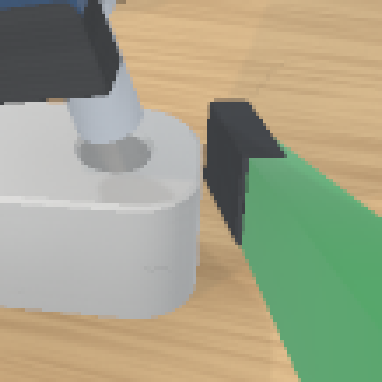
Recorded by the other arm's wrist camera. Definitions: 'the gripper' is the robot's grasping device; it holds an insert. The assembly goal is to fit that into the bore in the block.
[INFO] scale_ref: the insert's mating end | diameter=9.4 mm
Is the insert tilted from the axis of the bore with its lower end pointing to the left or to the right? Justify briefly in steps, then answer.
Lower end at [109, 120]
10 mm back along its center line: [87, 64]
If it were straight, that would be at [110, 57]
The difference has a component of 22.5 px to the left
At about 7.56 px/mm, that's 22.5 / 7.56 = 3.0 mm
Its top leans asin(3.0 / 10) = 17° that way, so its lower end points to the right
=> right

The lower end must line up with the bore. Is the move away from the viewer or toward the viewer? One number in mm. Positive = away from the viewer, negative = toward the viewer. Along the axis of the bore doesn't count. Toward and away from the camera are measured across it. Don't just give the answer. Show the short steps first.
Lower end at [109, 120], bore at [114, 148]
Gap along the axis ≈ 7.7 mm
Pushed straight in, it lands at [109, 166]
Its miss has a component of 17.9 px toward the viewer
Scale that way ≈ 4.12 px/mm
Offset = 17.9 / 4.12 = 4.3 mm
=> 4.3

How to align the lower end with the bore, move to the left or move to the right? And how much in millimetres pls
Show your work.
Lower end at [109, 120], bore at [114, 148]
Gap along the axis ≈ 7.7 mm
Pushed straight in, it lands at [109, 166]
Its miss has a component of 4.6 px to the left
Scale that way ≈ 7.11 px/mm
Offset = 4.6 / 7.11 = 0.6 mm
=> 0.6 mm right

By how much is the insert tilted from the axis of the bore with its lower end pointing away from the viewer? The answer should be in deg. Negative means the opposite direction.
5
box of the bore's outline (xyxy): [78, 128, 150, 169]
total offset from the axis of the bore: 4.4 mm
